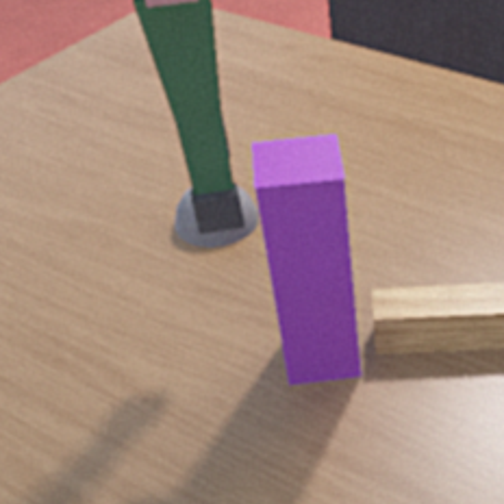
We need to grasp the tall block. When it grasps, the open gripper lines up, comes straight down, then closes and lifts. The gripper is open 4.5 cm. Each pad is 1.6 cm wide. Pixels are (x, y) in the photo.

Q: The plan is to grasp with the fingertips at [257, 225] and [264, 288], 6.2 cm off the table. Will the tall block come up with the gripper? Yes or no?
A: Yes
